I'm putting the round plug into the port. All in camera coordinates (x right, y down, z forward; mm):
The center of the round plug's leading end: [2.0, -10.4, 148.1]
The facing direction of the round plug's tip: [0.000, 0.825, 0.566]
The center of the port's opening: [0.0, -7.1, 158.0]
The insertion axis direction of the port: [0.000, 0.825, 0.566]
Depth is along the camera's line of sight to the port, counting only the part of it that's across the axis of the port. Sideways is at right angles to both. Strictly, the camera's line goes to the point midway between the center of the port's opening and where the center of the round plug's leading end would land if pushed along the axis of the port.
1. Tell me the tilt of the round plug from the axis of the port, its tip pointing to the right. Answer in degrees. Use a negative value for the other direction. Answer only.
0
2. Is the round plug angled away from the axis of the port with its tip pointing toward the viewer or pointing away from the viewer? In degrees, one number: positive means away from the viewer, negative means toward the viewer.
0
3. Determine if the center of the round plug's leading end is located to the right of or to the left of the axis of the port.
right
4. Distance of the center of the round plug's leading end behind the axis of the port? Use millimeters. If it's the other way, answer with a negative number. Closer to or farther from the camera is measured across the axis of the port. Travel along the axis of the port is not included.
-6.3
